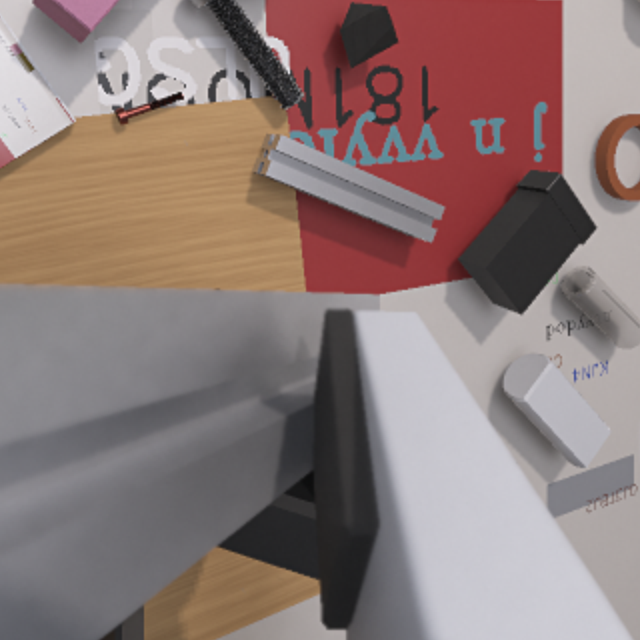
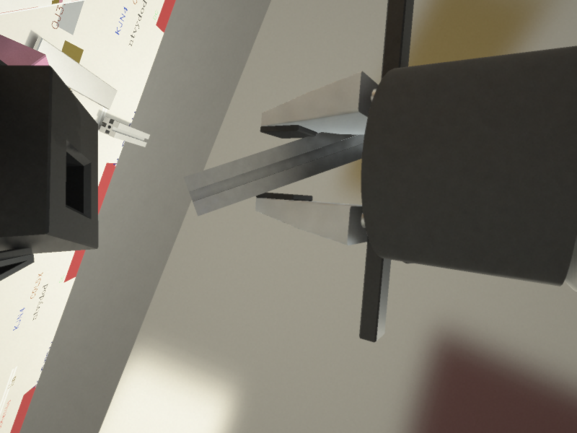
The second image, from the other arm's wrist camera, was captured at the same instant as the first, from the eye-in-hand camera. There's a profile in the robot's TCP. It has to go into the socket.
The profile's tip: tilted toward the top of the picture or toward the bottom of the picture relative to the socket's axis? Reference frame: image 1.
down

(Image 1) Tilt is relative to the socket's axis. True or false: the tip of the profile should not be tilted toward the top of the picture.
False

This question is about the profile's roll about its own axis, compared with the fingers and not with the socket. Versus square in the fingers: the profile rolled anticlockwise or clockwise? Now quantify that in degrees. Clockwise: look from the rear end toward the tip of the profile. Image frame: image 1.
clockwise, 1°

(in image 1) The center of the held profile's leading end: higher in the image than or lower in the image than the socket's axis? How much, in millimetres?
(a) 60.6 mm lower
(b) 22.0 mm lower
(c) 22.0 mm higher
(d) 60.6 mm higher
c

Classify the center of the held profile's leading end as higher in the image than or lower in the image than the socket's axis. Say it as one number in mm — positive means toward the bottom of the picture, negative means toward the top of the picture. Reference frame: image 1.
-22.0

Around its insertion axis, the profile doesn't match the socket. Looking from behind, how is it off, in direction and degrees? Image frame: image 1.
Counter-clockwise by 15°

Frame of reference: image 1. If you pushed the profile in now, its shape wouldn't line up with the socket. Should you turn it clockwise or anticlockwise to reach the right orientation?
Turn it clockwise.

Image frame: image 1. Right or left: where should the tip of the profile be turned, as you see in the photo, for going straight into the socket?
left

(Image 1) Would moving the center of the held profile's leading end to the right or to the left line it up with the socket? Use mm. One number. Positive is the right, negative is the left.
-7.1

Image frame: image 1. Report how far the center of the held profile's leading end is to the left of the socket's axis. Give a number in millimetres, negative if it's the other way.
-7.1
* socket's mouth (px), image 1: (286, 448)
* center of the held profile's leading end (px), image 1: (322, 351)
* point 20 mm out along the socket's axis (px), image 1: (275, 492)
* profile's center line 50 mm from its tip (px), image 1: (76, 415)
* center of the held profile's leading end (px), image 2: (190, 196)
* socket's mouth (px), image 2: (79, 182)
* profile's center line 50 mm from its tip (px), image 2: (309, 156)
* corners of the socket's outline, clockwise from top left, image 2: (68, 147), (89, 165), (89, 213), (68, 202)
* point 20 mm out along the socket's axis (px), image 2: (147, 179)
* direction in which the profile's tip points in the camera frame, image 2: [-0.92, 0.34, -0.20]
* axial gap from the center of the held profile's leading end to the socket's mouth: 31.2 mm
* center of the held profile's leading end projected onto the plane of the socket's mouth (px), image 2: (104, 201)
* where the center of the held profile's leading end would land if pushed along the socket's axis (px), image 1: (326, 321)
